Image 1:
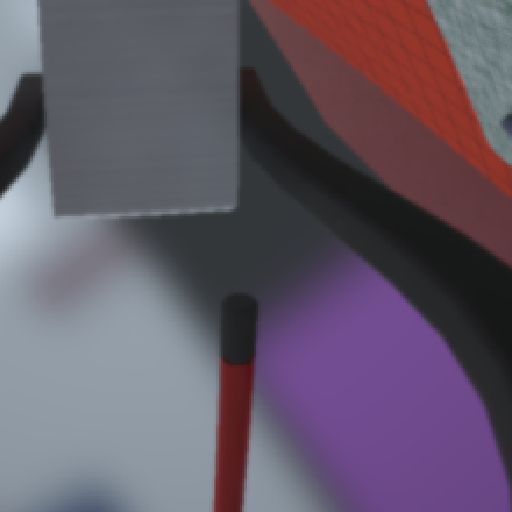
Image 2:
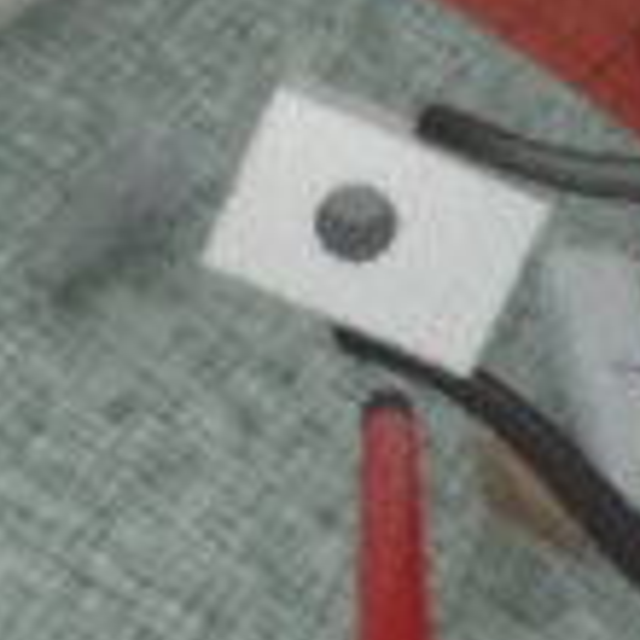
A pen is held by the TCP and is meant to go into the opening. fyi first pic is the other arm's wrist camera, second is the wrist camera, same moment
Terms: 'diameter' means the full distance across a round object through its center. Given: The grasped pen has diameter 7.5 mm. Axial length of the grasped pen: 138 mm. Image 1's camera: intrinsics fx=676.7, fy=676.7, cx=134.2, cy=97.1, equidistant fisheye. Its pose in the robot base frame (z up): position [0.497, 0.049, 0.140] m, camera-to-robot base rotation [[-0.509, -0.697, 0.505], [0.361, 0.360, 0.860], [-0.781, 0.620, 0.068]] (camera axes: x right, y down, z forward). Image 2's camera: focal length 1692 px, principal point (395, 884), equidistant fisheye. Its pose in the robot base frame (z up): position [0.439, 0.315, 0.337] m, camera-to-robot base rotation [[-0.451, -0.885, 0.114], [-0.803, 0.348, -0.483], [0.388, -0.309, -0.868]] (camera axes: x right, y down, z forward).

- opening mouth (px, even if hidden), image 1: (134, 162)
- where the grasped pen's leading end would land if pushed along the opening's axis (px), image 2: (386, 369)
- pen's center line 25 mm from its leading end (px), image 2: (388, 462)
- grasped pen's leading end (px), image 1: (239, 299)
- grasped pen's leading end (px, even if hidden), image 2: (387, 411)
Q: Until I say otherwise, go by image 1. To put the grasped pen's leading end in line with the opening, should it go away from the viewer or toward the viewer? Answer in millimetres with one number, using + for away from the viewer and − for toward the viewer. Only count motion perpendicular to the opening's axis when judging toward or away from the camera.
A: 11.2
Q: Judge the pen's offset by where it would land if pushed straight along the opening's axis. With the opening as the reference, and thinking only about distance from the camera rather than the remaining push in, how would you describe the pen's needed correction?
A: Further from the camera
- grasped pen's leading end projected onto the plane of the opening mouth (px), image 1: (243, 182)
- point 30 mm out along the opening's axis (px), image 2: (353, 256)
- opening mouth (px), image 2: (356, 223)
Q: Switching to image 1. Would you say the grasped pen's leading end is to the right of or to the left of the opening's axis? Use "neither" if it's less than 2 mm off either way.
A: right
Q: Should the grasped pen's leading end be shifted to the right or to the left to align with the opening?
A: left
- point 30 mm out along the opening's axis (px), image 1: (139, 291)
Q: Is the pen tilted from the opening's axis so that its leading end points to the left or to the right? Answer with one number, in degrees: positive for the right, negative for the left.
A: 0
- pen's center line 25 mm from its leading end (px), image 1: (235, 395)
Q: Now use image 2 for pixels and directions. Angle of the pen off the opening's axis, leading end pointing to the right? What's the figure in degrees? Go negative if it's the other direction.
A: 0
